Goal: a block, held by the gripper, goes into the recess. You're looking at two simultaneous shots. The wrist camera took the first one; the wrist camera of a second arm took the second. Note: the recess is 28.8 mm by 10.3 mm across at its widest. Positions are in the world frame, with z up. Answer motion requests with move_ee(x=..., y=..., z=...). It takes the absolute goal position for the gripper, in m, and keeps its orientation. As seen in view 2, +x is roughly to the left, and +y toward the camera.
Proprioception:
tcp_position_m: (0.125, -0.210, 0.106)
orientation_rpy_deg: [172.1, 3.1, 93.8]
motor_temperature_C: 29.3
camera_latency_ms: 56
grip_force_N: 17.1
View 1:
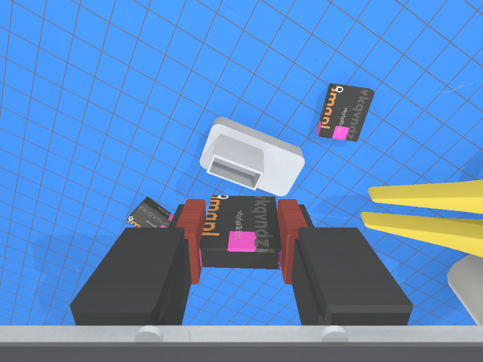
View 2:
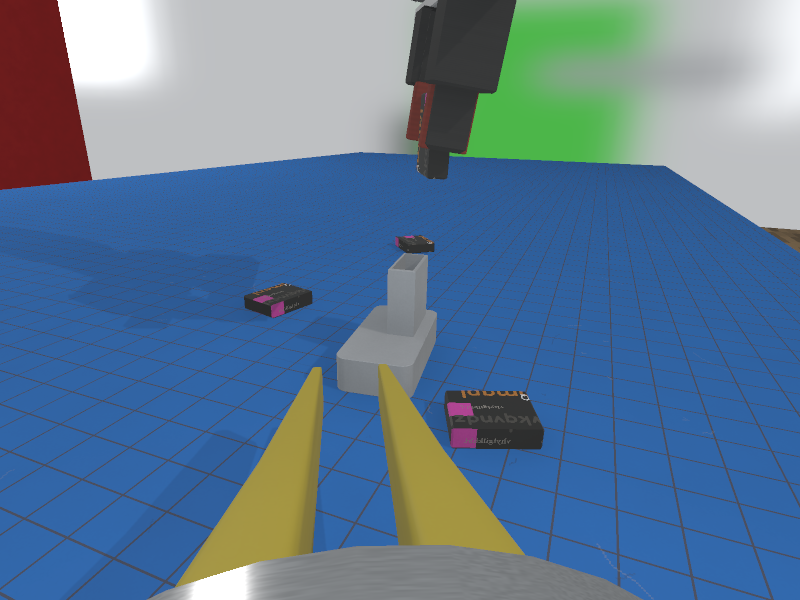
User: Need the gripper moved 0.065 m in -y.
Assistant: move_ee(x=0.125, y=-0.275, z=0.106)
